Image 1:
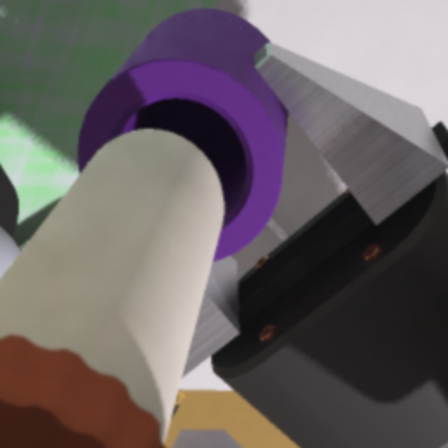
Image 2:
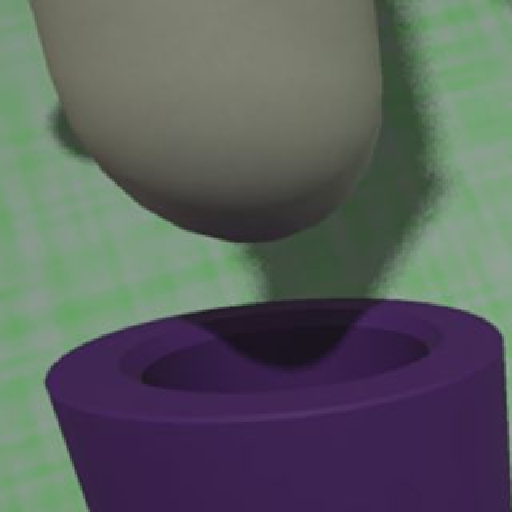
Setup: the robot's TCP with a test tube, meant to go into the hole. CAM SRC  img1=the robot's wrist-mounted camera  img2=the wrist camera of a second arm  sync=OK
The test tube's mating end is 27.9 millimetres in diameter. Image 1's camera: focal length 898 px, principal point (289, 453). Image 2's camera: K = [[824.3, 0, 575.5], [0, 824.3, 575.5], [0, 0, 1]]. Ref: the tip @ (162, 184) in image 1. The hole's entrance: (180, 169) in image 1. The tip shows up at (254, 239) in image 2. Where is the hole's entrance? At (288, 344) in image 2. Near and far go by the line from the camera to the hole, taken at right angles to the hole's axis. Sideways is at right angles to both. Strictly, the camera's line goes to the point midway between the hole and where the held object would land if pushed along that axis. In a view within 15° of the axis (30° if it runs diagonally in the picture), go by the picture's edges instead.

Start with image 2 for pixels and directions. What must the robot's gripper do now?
Move the test tube 1.3 mm right and 2.1 mm to the near side. Then push it straight in.
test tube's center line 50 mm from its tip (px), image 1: (117, 276)
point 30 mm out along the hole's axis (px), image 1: (160, 217)
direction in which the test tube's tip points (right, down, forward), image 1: [0.03, -0.55, 0.84]
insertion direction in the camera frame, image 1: [0.02, -0.56, 0.83]
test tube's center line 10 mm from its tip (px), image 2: (233, 123)
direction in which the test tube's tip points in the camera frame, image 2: [0.00, 0.87, 0.50]
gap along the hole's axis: 10.0 mm
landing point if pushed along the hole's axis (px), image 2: (274, 340)
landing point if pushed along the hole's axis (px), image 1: (168, 169)
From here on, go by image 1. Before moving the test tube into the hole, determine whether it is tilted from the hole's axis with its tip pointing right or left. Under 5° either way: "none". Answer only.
none
